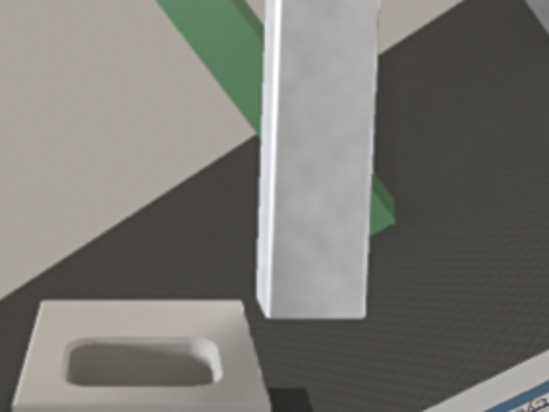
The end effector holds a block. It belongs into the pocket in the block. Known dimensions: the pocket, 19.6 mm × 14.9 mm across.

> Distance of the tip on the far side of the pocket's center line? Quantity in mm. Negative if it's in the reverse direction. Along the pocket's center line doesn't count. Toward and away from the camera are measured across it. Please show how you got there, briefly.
Tip at [309, 306], pocket at [140, 360]
Gap along the axis ≈ 0.3 mm
Pushed straight in, it lands at [309, 307]
Its miss has a component of 57.4 px farther from the camera
Scale that way ≈ 2.63 px/mm
Offset = 57.4 / 2.63 = 21.8 mm
Answer: 21.8
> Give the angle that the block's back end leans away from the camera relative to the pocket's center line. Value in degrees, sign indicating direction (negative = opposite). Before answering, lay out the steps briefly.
If it were straight, the block would be seen about 70° from end-on
It's seen about 70° from end-on
Its back end leans 70 - 70 = 0°
Answer: 0
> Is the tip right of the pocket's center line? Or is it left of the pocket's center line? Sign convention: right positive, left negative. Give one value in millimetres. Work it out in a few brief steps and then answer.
Tip at [309, 306], pocket at [140, 360]
Gap along the axis ≈ 0.3 mm
Pushed straight in, it lands at [309, 307]
Its miss has a component of 167.0 px right
Scale that way ≈ 7.04 px/mm
Offset = 167.0 / 7.04 = 23.7 mm
Answer: 23.7
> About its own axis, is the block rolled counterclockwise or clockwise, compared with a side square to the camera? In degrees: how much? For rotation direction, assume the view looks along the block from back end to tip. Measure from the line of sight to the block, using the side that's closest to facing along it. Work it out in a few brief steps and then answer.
Across its tip, its midline runs from [260, 306] to [357, 306]
Square to the camera, that would run from [260, 302] to [359, 309]
So it's rolled about 12° counterclockwise
Answer: counterclockwise, 12°
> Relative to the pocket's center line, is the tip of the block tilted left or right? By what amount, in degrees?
left, 1°
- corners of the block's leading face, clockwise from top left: [255, 294], [349, 294], [366, 318], [266, 318]
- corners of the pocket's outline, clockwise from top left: [71, 339], [210, 338], [218, 384], [63, 384]
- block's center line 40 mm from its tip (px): [319, 44]
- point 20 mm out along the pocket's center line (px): [140, 214]
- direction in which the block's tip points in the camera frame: [-0.01, 0.99, 0.15]
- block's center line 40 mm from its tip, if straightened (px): [315, 44]
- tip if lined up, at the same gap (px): [140, 358]
